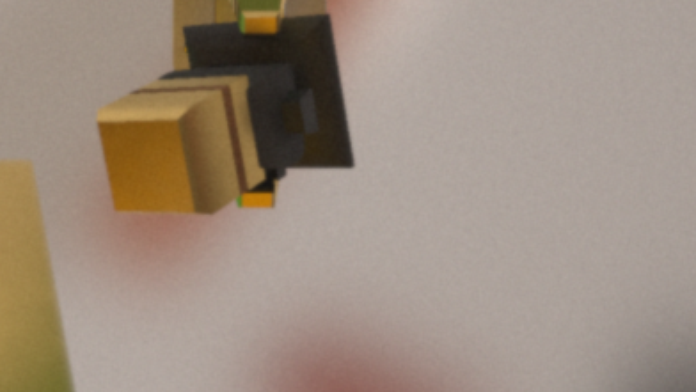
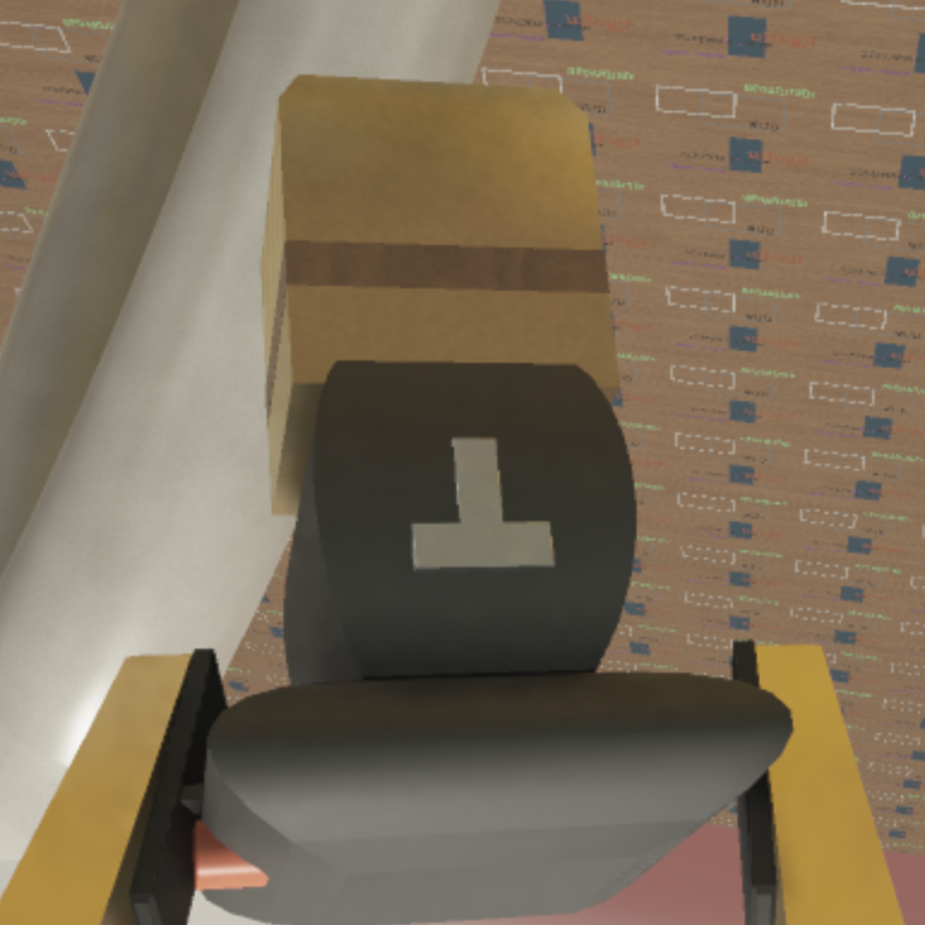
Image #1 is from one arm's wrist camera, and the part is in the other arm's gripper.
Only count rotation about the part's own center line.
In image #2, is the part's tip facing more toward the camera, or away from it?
Away
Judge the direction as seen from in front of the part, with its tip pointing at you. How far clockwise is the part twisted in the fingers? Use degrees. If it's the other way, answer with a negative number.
-15
